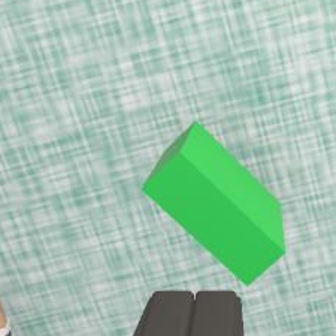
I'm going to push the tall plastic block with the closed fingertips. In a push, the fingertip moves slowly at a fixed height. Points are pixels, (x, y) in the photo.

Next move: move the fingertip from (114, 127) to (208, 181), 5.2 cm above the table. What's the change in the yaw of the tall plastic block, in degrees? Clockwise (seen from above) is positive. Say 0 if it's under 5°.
12
